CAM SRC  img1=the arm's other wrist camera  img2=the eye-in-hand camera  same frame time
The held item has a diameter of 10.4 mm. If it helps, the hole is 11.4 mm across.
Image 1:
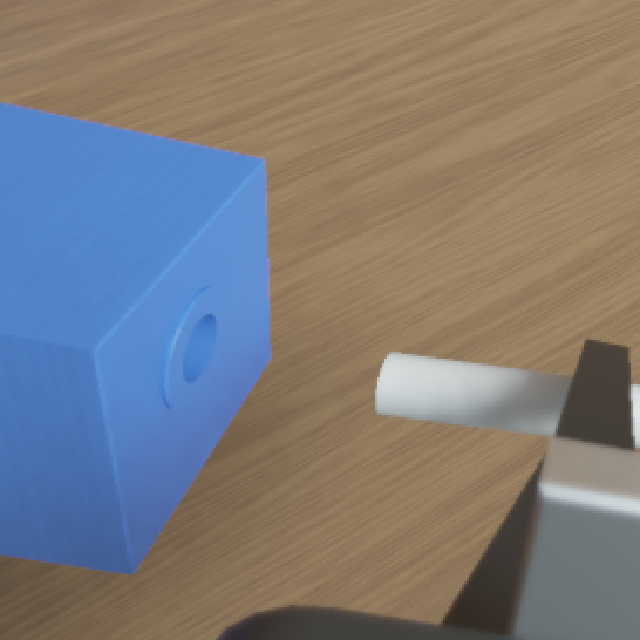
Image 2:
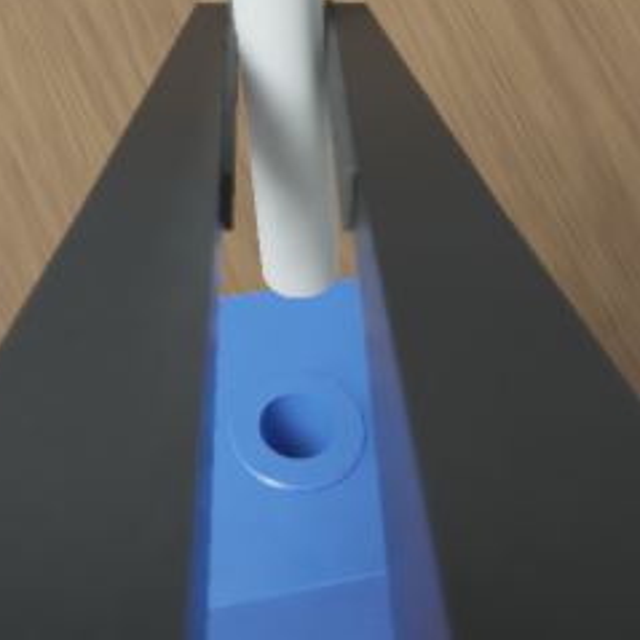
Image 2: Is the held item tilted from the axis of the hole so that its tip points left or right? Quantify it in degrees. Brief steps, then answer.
Tip at (301, 268)
30 mm back along its center line: (284, 84)
If it were straight, that would be at (305, 80)
The difference has a component of 20.4 px left
At about 8.14 px/mm, that's 20.4 / 8.14 = 2.5 mm
Its tail end leans asin(2.5 / 30) = 5° that way, so its tip points right
Final answer: 5° right
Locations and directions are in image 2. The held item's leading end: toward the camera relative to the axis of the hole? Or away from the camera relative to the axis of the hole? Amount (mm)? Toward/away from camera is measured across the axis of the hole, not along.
0.0 mm
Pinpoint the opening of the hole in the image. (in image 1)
(200, 348)
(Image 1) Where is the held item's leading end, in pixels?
(386, 383)
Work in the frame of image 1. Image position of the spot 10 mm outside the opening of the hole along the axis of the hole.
(263, 360)
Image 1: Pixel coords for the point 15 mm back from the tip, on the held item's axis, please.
(475, 394)
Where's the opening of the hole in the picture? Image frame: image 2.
(297, 425)
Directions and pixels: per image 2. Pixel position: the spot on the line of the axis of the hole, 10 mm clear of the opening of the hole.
(298, 375)
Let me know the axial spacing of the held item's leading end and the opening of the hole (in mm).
30.1
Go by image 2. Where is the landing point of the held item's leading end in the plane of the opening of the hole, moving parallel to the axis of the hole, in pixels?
(297, 425)
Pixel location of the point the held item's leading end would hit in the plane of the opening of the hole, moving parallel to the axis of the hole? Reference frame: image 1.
(200, 348)
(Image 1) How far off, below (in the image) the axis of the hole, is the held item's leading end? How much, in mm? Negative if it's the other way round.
0.0
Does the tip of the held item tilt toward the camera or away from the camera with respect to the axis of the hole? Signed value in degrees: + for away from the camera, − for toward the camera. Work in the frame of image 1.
+4
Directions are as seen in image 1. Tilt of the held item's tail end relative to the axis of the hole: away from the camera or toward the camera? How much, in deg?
4° toward
